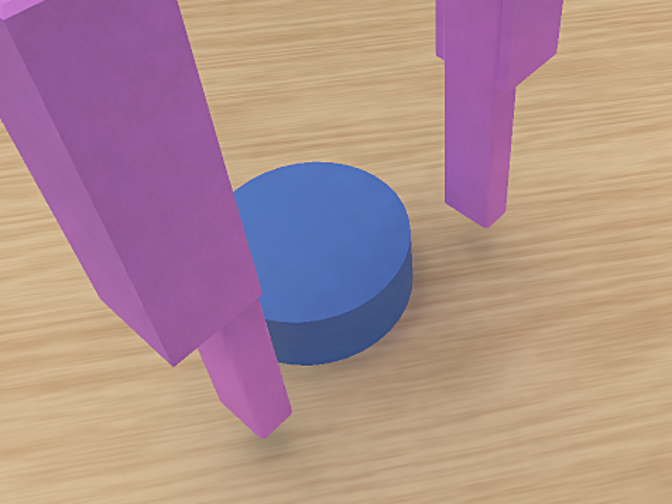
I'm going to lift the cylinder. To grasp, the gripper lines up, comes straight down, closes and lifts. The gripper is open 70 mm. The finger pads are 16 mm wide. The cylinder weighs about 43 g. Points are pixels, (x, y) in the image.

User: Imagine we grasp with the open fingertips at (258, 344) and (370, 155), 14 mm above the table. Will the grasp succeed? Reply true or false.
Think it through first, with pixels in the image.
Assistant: Way in: clear.
The fingers overlap it by 6 mm from their tips.
Width at the pads: 54 mm
Once gripped, the pads press on it head-on.
Weight: about 43 g
Center of mass: (312, 258), 1 mm horizontally from the middle of where it's gripped
The pads can hold that.
Answer: true
